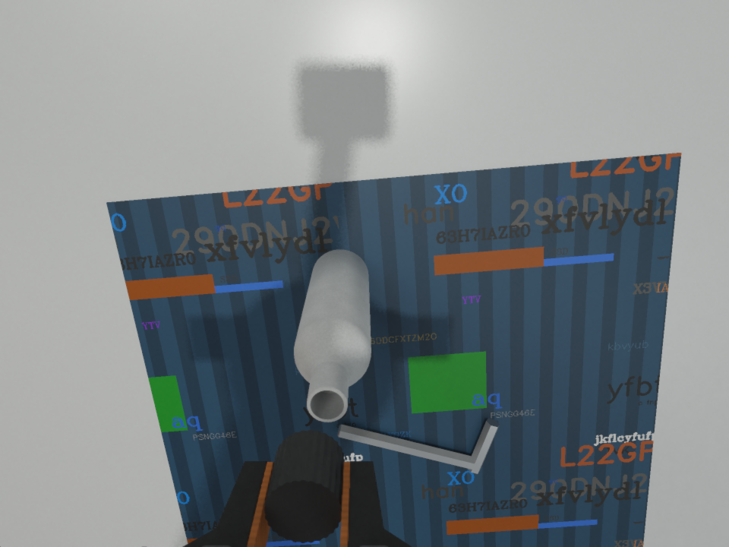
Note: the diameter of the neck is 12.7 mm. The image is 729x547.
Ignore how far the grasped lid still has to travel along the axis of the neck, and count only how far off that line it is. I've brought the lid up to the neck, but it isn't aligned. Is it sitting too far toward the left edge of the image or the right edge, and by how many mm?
The left edge, 3 mm
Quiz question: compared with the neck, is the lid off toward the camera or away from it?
Away from it
